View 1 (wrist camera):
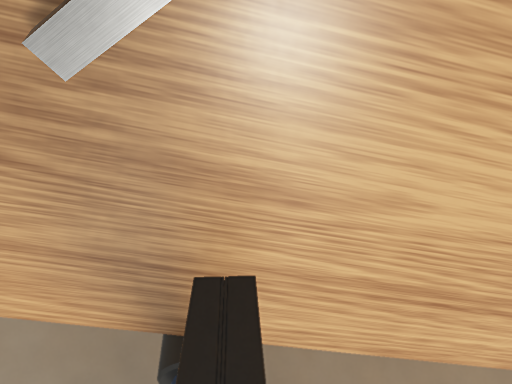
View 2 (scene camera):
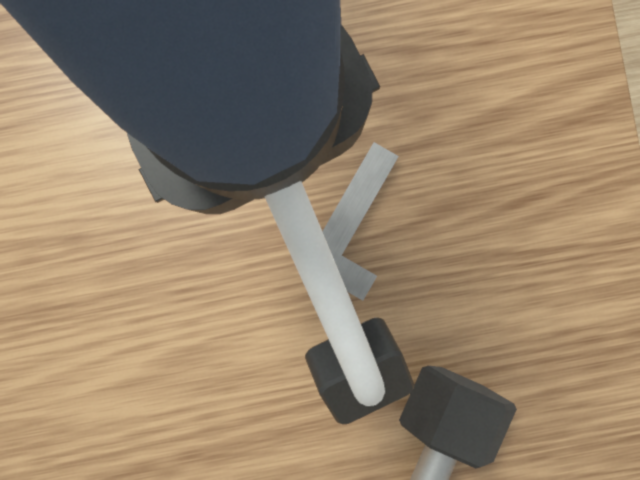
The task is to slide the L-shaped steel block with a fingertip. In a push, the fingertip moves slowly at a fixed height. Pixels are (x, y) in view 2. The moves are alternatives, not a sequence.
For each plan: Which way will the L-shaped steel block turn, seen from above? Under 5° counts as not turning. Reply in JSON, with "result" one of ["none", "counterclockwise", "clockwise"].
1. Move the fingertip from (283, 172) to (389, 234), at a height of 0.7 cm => {"result": "clockwise"}
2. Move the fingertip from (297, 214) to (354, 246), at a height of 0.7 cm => {"result": "counterclockwise"}
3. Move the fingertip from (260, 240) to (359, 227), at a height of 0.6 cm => {"result": "counterclockwise"}
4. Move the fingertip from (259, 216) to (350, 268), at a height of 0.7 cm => {"result": "counterclockwise"}
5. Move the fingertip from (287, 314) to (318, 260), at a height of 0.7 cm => {"result": "none"}
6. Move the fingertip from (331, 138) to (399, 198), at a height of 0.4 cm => {"result": "clockwise"}
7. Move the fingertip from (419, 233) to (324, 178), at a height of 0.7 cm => {"result": "counterclockwise"}
